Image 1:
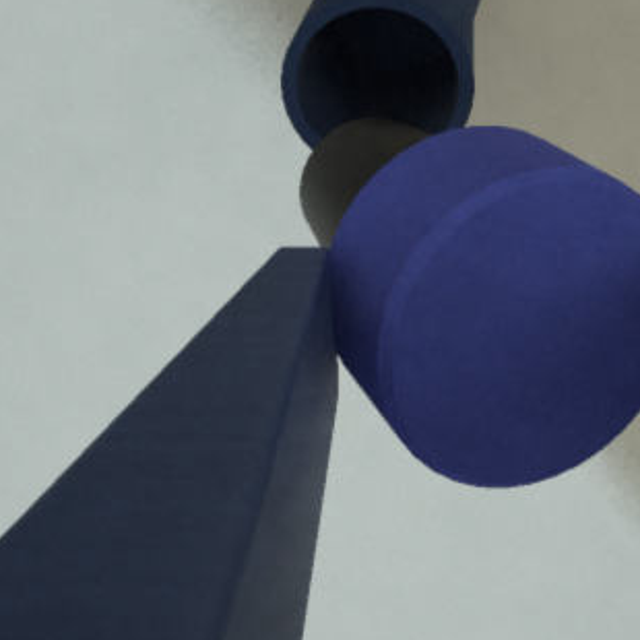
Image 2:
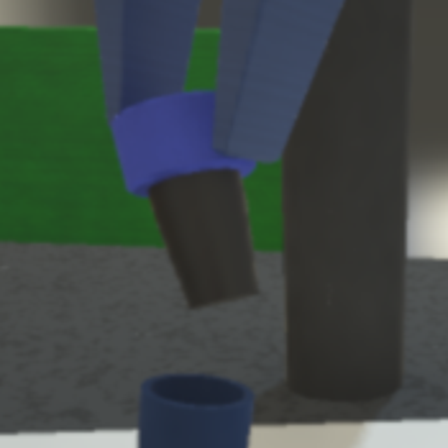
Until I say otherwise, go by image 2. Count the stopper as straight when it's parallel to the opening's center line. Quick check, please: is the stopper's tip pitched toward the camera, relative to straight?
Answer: Yes

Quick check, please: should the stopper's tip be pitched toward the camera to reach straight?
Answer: No

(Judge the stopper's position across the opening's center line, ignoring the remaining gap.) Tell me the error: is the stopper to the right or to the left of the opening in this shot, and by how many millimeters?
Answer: To the right, 4.2 millimeters

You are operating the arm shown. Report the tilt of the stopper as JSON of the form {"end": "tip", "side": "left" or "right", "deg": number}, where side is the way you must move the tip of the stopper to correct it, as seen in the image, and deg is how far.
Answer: {"end": "tip", "side": "left", "deg": 19}

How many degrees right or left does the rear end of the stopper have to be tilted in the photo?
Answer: 19° right.

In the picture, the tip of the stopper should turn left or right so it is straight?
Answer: left

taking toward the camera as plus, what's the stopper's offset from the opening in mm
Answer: -4.1 mm

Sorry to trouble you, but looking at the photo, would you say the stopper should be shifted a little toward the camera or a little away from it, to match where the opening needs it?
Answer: toward
